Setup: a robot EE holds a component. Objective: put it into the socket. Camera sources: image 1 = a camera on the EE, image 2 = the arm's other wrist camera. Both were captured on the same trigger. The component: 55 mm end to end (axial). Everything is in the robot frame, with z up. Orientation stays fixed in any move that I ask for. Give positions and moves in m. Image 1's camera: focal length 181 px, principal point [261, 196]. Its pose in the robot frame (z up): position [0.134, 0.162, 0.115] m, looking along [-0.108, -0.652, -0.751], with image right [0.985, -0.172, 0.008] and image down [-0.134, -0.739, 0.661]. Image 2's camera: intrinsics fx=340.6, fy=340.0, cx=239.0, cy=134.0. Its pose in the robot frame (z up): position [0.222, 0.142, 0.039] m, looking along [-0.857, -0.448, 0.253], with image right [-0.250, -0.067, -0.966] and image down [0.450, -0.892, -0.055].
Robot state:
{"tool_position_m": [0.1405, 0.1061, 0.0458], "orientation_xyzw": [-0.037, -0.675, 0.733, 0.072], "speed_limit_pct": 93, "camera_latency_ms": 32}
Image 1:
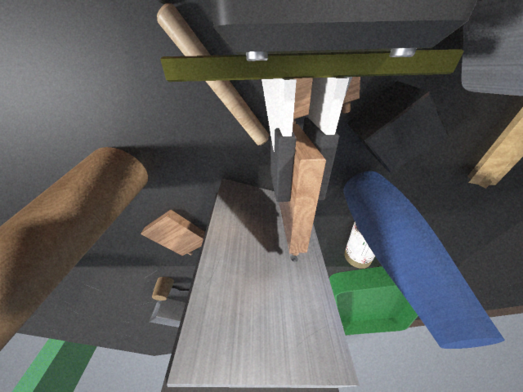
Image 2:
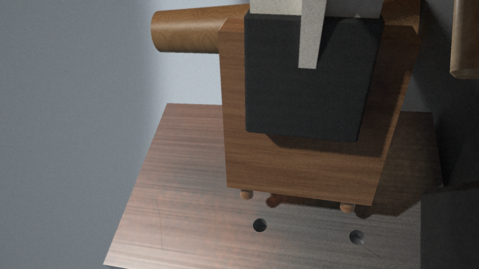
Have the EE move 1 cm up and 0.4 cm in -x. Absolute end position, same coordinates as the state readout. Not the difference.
[0.1365, 0.1061, 0.0558]
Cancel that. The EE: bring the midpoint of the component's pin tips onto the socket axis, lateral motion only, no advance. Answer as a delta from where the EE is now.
[0.0048, -0.0026, -0.0038]
